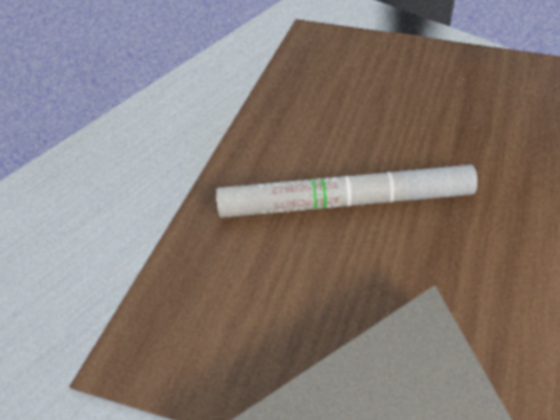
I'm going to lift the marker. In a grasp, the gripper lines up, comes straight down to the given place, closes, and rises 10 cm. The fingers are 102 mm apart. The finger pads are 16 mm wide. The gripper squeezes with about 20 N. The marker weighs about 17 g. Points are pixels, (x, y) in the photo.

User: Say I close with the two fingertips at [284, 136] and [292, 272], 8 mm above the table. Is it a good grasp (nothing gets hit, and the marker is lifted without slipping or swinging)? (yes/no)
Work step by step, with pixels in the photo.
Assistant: Way in: clear.
The fingers overlap it by 8 mm from their tips.
Width at the pads: 15 mm
Once gripped, the pads press on it about 5° from head-on.
Weight: about 17 g
Center of mass: [347, 191], 33 mm horizontally from the middle of where it's gripped
The pads can hold that.
Answer: yes
